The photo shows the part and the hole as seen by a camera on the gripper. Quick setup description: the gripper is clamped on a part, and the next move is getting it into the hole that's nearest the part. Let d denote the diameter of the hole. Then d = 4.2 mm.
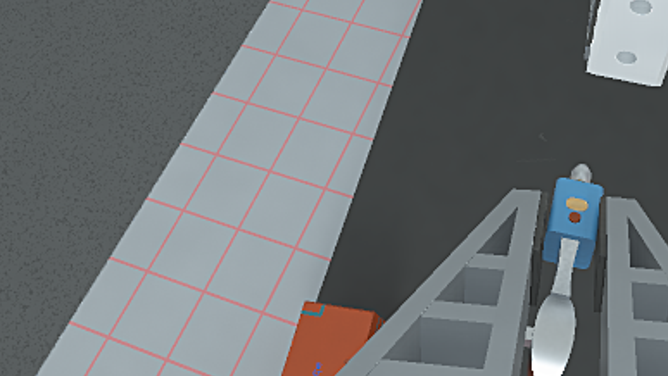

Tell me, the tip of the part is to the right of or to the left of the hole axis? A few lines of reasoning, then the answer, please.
Tip at [582, 167], hole at [626, 58]
Gap along the axis ≈ 26.9 mm
Pushed straight in, it lands at [603, 54]
Its miss has a component of 23.5 px to the left
Scale that way ≈ 4.92 px/mm
Offset = 23.5 / 4.92 = 4.8 mm
Answer: Left

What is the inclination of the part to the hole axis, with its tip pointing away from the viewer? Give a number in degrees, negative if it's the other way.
12

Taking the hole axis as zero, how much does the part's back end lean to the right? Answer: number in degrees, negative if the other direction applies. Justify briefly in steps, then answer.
Tip at [582, 167]
30 mm back along its center line: [556, 314]
If it were straight, that would be at [553, 330]
The difference has a component of 1.0 px to the right
At about 6.41 px/mm, that's 1.0 / 6.41 = 0.2 mm
Its back end leans asin(0.2 / 30) = 0° that way
Answer: 0

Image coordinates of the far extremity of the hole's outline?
[625, 64]

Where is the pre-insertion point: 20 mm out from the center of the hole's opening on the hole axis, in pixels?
[613, 140]
